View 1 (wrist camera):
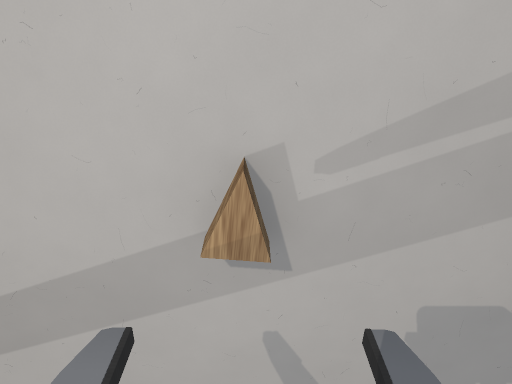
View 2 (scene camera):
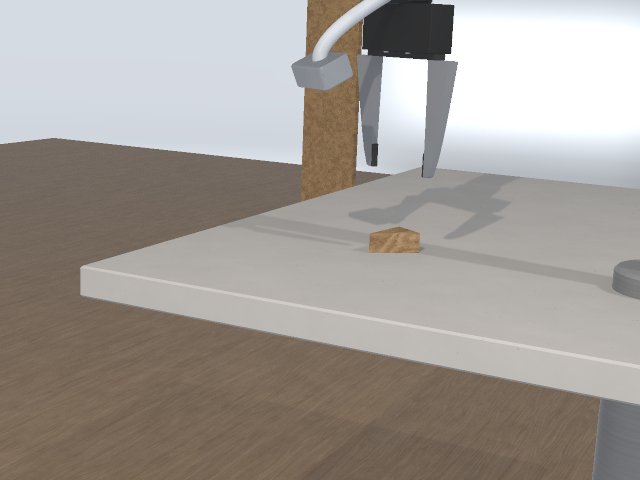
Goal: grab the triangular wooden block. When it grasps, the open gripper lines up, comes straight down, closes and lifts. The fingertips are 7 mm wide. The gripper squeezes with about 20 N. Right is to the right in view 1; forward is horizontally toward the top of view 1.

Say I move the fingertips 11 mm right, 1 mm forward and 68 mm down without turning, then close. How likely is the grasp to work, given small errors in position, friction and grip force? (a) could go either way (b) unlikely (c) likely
c

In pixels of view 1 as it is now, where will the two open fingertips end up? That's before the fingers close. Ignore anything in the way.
[195, 228] and [347, 230]

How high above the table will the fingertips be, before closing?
13 mm

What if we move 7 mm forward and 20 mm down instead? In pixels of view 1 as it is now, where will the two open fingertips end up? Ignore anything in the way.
[146, 279] and [350, 280]
